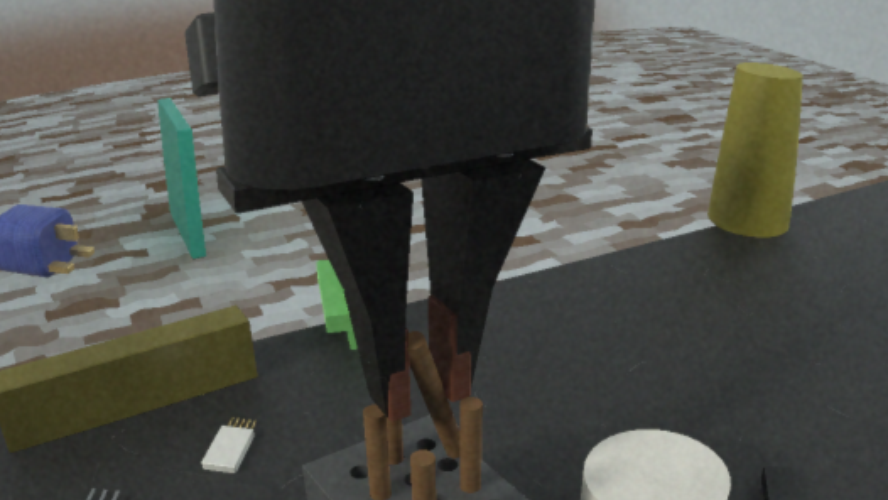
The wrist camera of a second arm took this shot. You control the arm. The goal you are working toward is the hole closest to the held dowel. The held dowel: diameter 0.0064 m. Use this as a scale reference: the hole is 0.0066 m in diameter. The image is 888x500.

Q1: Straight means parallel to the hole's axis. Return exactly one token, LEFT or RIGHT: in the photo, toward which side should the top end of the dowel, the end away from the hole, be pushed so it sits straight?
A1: RIGHT

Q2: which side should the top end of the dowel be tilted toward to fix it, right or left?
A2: right

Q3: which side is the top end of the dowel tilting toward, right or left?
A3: left

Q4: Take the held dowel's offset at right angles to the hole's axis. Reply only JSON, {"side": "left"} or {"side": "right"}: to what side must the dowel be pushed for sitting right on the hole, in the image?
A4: {"side": "left"}

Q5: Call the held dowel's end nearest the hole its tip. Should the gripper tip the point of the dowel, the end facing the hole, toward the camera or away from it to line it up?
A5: Toward the camera

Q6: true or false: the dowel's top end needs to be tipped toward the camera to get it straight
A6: false
